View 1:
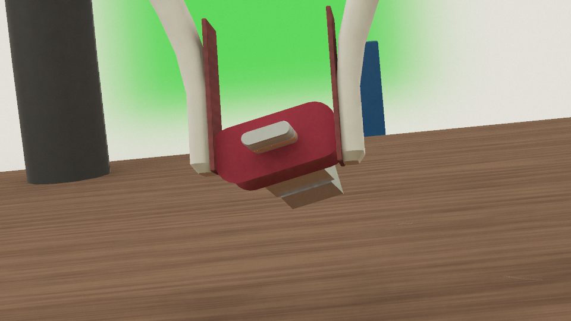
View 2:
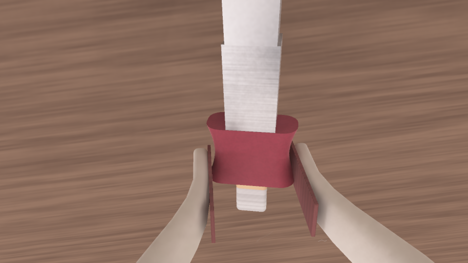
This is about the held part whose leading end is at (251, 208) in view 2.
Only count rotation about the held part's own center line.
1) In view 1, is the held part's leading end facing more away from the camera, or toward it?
toward
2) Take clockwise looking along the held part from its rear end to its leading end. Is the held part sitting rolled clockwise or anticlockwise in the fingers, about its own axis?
clockwise
